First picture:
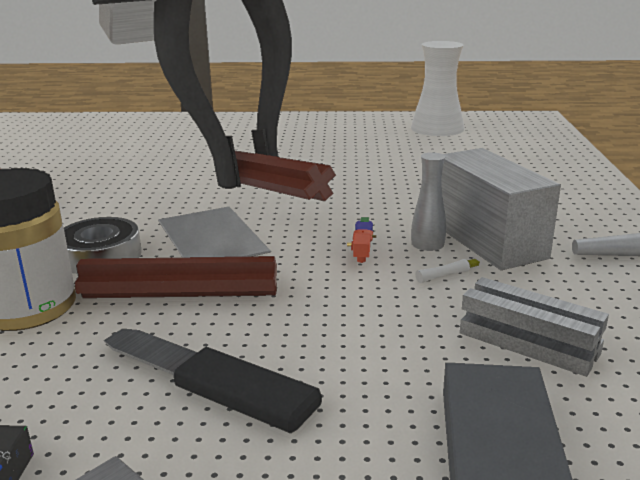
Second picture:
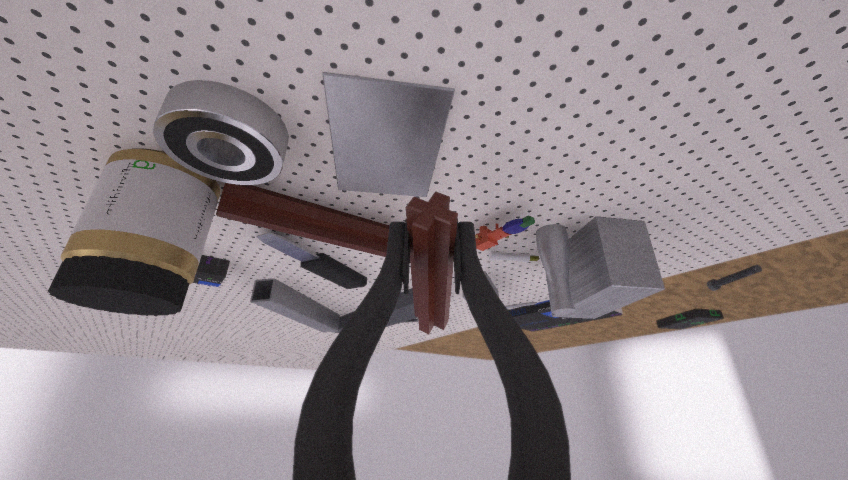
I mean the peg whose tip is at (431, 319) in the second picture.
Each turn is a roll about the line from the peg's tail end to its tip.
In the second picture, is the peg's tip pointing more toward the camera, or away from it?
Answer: away
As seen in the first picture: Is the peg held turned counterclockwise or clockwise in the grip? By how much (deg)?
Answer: 27° counterclockwise
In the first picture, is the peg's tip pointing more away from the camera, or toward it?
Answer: toward
